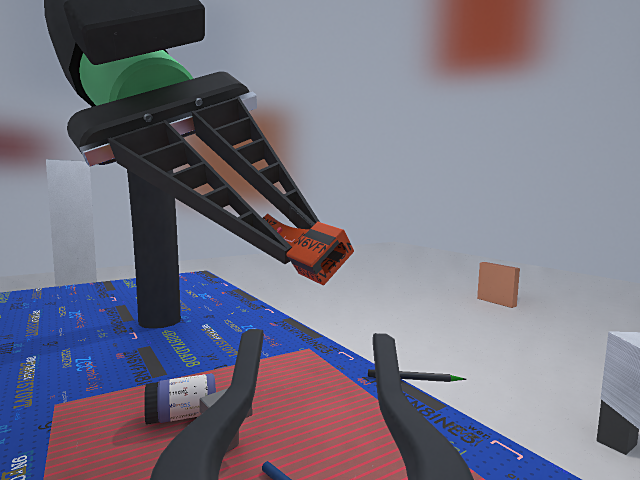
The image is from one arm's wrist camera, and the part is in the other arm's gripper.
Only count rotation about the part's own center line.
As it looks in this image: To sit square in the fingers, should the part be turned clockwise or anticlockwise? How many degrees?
Clockwise, 15 degrees
